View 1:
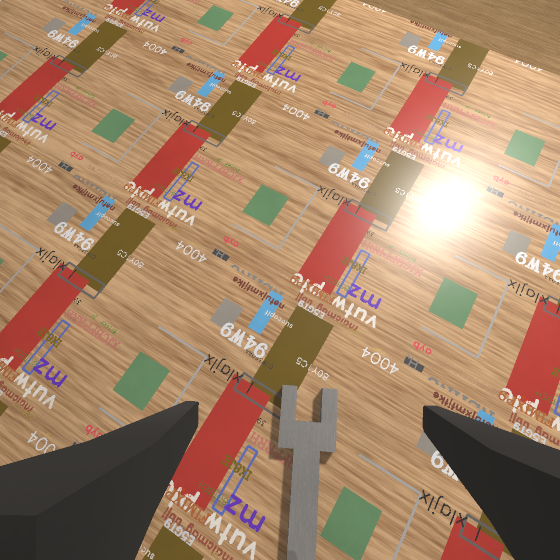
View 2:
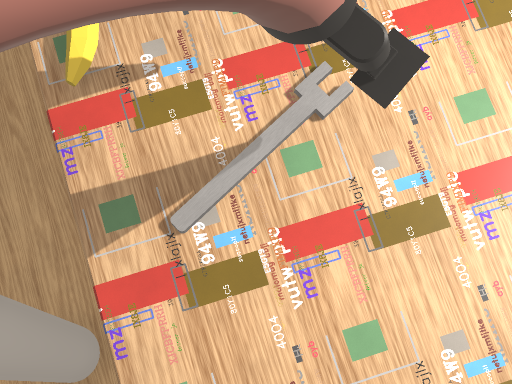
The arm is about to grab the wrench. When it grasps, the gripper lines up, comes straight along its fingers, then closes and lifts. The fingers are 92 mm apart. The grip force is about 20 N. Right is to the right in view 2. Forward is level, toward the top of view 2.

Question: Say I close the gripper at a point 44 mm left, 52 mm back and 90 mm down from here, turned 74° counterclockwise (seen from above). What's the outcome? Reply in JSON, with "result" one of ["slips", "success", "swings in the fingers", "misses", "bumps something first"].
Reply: {"result": "bumps something first"}
